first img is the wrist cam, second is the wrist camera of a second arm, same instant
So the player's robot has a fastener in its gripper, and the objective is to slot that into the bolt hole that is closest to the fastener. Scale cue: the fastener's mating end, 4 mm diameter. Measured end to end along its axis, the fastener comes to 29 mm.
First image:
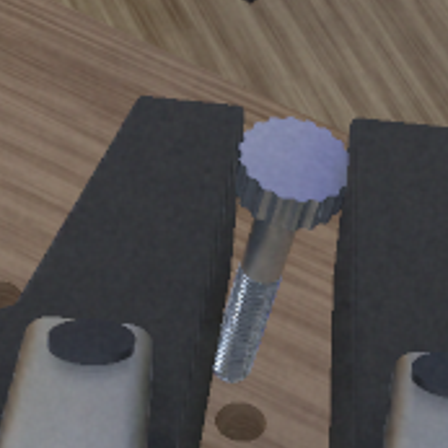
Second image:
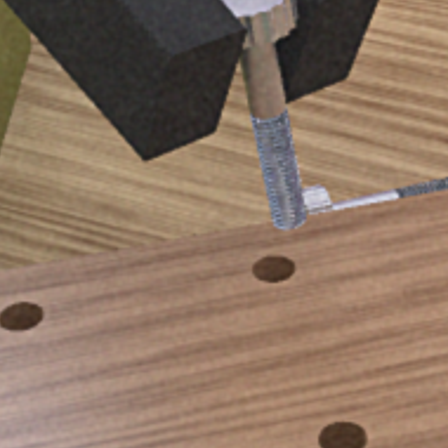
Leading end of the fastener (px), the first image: [230, 366]
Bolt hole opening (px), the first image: [240, 421]
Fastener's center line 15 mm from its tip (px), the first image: [262, 265]
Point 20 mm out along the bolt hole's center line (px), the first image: [264, 276]
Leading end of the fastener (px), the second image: [290, 220]
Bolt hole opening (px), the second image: [273, 268]
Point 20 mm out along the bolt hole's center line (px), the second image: [265, 120]
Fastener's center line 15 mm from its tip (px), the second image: [267, 107]
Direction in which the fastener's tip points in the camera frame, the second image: [0.12, 0.77, 0.63]
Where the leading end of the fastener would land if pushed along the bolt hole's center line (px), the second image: [292, 266]
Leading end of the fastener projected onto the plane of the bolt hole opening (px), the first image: [223, 411]
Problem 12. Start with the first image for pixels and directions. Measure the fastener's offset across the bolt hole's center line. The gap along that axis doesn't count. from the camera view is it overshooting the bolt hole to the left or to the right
to the left
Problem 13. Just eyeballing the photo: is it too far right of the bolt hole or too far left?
It's too far left.
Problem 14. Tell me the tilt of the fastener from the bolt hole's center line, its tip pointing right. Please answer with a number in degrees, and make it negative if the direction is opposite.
-6
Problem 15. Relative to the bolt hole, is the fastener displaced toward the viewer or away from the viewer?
Away from the viewer
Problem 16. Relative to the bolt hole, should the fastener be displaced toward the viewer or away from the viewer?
Toward the viewer
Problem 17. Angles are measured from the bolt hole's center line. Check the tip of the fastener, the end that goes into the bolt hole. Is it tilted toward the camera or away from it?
Away from it
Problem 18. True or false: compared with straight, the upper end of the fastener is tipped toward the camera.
True
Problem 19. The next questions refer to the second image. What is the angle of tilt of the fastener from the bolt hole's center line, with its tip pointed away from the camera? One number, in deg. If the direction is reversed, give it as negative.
0
